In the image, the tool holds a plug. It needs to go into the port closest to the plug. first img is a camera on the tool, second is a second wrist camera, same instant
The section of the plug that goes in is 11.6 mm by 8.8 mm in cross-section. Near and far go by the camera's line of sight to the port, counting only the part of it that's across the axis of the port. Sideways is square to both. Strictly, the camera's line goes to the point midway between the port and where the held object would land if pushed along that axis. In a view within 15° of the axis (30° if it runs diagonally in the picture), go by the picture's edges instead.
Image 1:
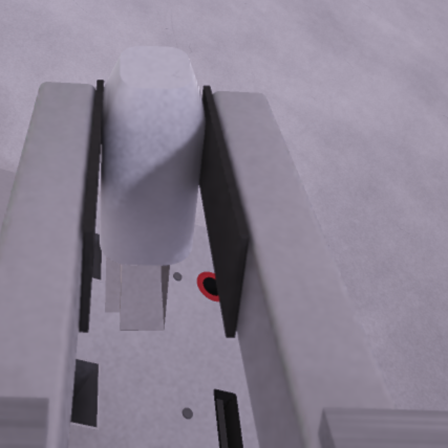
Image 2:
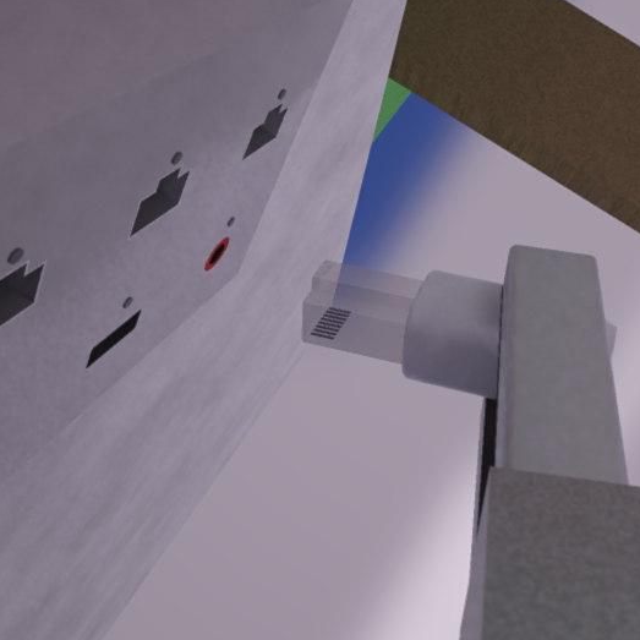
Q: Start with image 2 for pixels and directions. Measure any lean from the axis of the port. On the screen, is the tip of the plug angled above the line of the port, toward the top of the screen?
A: No
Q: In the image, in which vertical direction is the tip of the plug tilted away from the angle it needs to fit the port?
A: Down
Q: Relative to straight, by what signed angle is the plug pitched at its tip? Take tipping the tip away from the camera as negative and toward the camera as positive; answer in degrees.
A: -11°
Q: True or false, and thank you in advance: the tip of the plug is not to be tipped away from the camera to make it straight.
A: True
